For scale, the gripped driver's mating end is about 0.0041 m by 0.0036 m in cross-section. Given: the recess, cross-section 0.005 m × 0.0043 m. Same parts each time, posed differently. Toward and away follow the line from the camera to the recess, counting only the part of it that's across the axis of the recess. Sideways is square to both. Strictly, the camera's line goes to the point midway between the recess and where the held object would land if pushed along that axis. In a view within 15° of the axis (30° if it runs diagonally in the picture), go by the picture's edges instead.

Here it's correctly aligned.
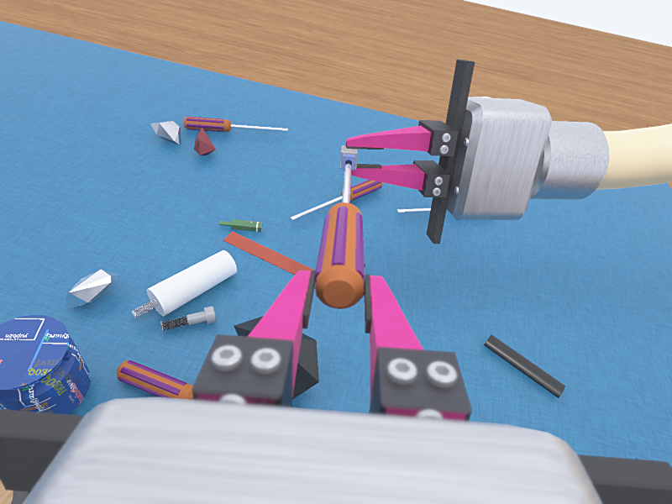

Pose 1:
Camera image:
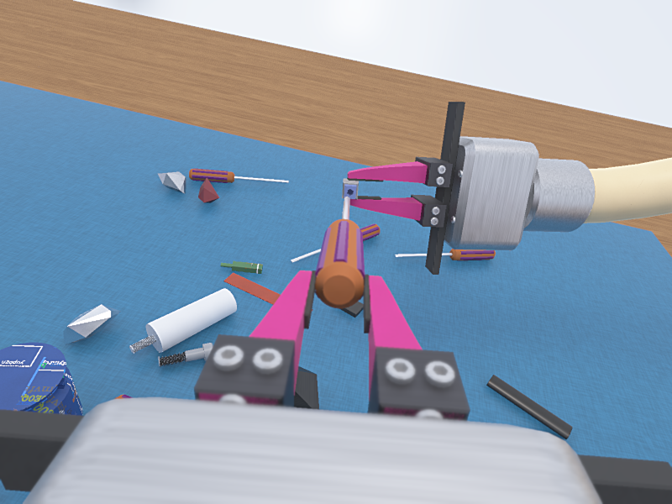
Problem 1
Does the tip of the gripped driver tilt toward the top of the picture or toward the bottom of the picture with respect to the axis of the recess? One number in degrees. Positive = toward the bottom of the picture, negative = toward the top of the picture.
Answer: 0.0
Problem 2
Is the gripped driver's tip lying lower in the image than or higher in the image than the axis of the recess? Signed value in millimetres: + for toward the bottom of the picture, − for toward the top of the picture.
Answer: 2
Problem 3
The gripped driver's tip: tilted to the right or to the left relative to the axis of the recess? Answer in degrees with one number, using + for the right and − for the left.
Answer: 0.3

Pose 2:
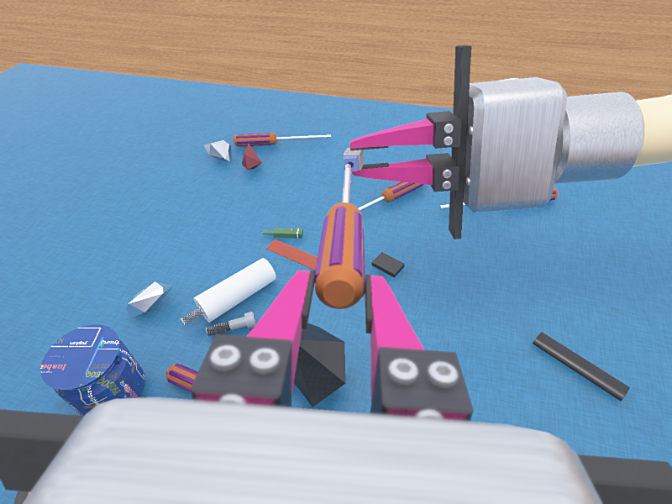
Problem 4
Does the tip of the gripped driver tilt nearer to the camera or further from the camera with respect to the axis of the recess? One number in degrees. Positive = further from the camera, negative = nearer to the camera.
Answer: 4.4
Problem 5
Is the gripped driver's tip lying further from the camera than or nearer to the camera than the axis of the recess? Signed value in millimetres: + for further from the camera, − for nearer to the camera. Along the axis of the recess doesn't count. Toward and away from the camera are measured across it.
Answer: -1
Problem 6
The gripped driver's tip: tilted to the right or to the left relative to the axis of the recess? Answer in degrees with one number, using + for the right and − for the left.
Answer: -7.0

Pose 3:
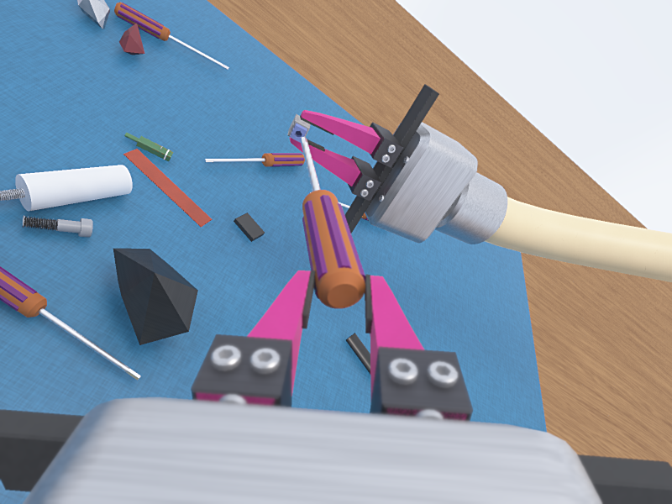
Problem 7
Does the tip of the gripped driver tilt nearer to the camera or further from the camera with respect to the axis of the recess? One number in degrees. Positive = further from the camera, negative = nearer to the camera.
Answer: -3.2
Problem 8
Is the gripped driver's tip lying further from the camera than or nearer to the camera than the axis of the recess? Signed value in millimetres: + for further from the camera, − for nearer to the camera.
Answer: -2
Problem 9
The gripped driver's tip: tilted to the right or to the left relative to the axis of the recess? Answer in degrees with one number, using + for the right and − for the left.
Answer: -7.0

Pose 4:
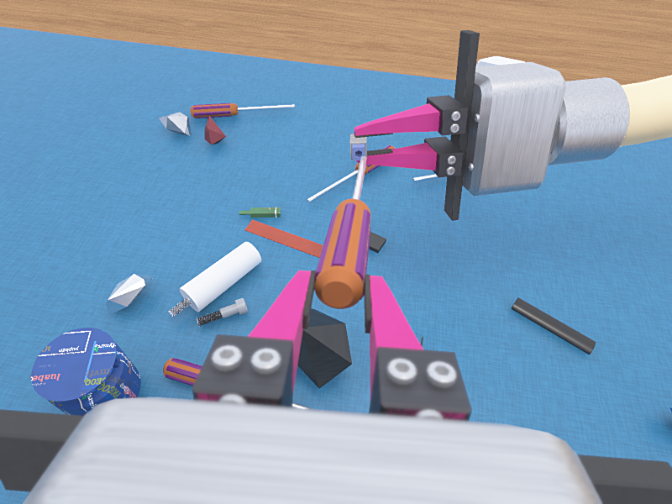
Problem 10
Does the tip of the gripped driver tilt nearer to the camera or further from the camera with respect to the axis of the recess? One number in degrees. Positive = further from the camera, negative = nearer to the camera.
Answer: 4.0
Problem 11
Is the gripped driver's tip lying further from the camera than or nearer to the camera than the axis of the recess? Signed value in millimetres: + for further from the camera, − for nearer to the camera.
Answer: 0
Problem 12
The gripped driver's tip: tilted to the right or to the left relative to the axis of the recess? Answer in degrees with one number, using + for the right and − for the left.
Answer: 4.1

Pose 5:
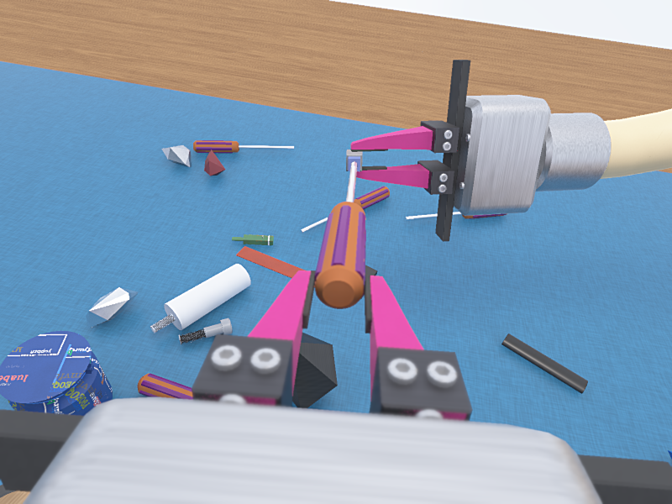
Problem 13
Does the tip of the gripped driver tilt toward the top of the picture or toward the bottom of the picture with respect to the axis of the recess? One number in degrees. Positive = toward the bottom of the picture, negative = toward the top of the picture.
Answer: -3.4
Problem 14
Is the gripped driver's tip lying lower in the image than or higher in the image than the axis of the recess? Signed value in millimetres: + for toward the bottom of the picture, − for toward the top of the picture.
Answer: -4
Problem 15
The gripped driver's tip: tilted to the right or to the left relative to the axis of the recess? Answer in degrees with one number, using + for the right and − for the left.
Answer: 1.6

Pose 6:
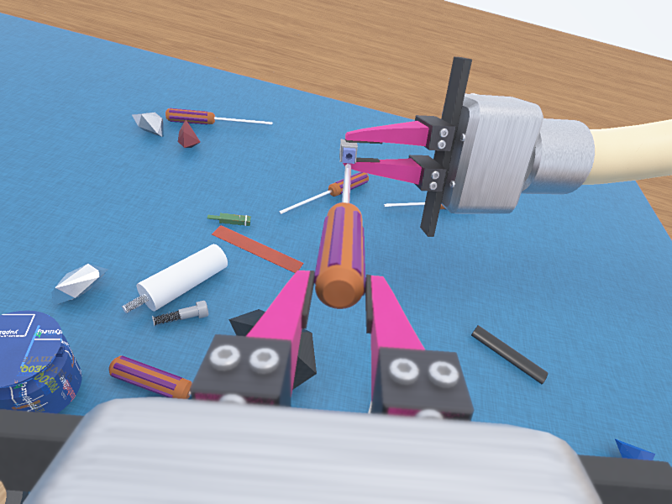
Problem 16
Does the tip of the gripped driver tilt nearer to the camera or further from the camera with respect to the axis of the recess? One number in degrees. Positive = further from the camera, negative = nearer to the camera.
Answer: 1.0
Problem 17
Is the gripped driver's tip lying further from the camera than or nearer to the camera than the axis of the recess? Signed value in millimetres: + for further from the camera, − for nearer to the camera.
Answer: 3
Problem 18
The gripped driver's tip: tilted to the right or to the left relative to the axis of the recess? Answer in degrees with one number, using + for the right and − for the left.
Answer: 3.2

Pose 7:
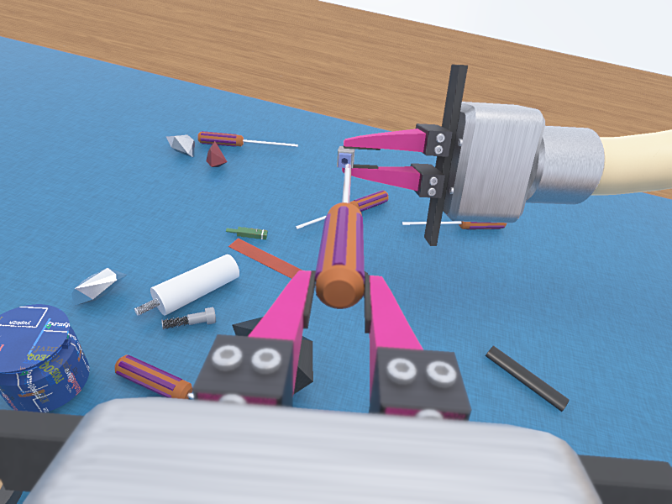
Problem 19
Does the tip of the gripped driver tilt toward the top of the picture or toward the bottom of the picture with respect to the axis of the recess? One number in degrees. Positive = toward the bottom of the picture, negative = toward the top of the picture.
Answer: -3.8
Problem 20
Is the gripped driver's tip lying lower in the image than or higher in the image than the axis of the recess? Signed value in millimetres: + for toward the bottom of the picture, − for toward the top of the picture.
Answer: 0
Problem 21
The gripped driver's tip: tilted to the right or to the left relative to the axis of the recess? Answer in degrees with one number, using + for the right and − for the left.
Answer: -2.5
